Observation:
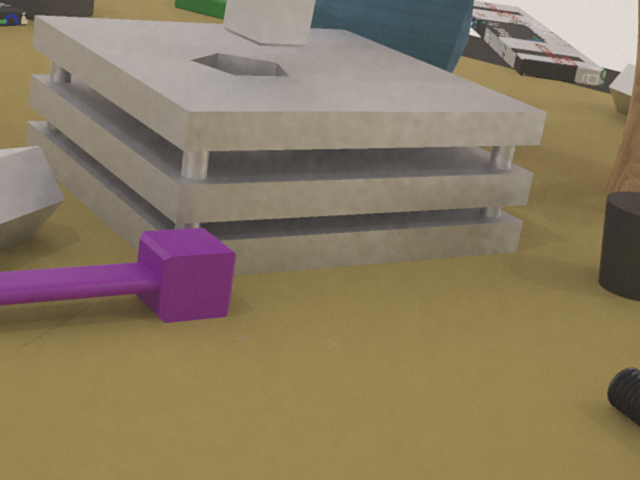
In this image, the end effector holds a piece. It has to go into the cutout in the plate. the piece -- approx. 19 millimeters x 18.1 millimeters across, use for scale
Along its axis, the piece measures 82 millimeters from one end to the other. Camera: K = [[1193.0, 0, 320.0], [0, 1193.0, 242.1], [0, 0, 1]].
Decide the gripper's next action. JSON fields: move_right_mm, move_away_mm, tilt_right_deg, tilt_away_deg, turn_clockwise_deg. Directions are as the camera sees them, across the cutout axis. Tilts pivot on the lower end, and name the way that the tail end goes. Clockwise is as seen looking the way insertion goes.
{"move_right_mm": -4.4, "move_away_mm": -2.8, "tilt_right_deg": -2, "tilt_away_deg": 5, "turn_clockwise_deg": 0}
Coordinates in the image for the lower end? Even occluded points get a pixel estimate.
(265, 36)
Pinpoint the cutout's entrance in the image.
(242, 65)
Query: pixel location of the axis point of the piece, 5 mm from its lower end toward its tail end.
(269, 14)
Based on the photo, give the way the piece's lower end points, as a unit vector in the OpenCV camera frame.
[-0.19, 0.90, 0.40]
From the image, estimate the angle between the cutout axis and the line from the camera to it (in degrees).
79
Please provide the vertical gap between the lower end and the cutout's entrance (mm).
6.7
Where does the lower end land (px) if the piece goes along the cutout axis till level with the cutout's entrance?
(261, 65)
